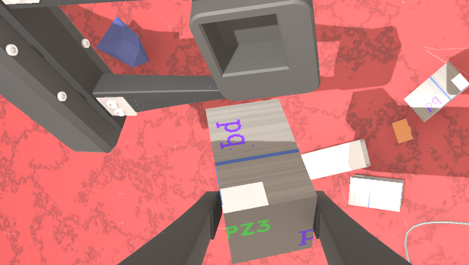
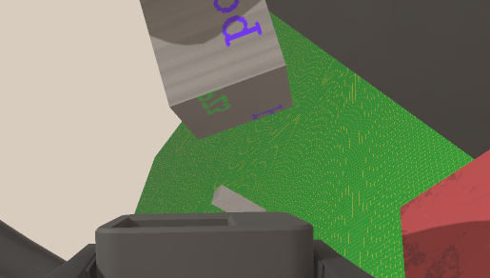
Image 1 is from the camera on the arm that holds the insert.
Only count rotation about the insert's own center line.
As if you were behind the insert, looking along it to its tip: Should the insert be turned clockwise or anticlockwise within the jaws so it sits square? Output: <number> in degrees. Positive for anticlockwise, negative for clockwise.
-2
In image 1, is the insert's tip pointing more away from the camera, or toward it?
Away
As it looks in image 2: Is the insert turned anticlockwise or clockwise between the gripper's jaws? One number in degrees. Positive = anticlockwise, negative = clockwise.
-2
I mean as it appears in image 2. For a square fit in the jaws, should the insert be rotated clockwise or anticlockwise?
Anticlockwise
